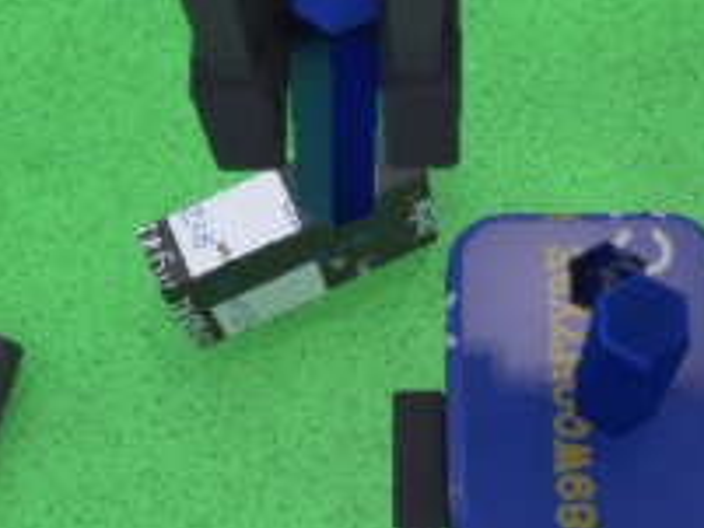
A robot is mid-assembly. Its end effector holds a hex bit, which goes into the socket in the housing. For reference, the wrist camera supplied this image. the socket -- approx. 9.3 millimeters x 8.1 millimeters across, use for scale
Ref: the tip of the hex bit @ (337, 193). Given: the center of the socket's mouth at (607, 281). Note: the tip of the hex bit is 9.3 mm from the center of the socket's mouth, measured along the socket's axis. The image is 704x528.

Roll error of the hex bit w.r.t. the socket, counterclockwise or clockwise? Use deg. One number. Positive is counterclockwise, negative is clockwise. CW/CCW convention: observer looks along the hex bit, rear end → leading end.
-6

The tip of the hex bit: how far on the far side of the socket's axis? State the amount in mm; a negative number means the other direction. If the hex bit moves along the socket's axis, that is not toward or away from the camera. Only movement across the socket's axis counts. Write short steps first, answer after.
Leading end at (337, 193), socket at (607, 281)
Gap along the axis ≈ 9.3 mm
Pushed straight in, it lands at (343, 228)
Its miss has a component of 36.7 px away from the camera
Scale that way ≈ 8.78 px/mm
Offset = 36.7 / 8.78 = 4.2 mm
Final answer: +4.2

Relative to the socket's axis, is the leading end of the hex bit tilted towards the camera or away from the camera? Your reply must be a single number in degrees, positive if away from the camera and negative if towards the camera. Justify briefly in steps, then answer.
If it were straight, the hex bit would be seen about 24° from end-on
It's seen about 28° from end-on
Its rear end leans 28 - 24 = 4° away from the camera, so its leading end points towards the camera
Final answer: -4
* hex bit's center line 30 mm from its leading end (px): (337, 24)
